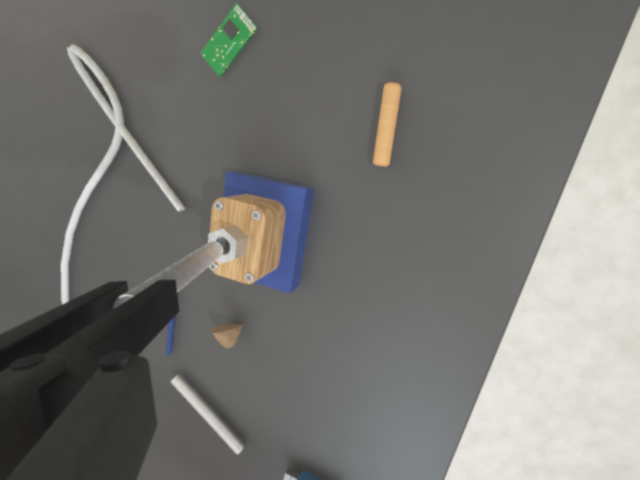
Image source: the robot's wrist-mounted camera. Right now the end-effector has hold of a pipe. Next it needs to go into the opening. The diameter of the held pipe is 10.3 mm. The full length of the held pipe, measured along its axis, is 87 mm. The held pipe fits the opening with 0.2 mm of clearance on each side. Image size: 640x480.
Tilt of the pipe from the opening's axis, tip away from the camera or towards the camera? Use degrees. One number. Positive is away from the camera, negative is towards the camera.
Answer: 19

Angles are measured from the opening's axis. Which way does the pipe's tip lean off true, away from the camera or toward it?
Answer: Away

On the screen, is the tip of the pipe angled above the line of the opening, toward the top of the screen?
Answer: Yes

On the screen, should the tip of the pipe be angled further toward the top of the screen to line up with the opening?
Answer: No

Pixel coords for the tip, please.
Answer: [214, 250]

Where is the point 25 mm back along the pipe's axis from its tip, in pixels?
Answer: [198, 261]

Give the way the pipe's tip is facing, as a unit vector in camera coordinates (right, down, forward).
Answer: [-0.02, -0.19, 0.98]

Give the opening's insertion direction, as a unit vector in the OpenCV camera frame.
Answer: [0.31, -0.20, 0.93]

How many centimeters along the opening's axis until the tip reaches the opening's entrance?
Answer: 0.96 cm

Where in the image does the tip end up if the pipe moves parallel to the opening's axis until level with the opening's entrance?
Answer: [224, 246]

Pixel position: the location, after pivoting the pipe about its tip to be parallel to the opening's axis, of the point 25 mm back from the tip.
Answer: [182, 261]
